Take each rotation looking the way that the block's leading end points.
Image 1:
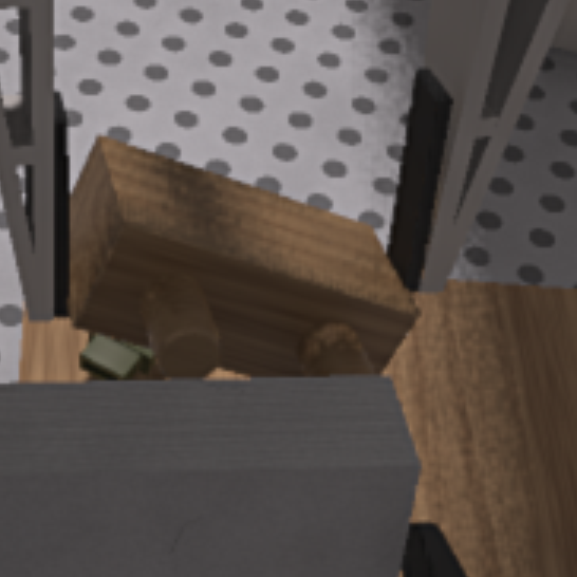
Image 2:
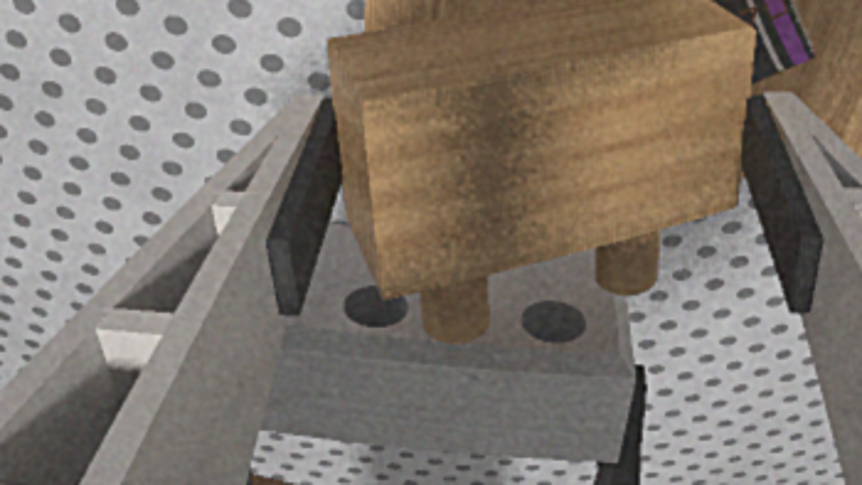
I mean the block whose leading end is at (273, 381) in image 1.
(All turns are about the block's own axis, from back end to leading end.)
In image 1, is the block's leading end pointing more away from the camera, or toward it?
Toward
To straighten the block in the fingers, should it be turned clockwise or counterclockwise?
Clockwise
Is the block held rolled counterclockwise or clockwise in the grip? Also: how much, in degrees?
23° counterclockwise
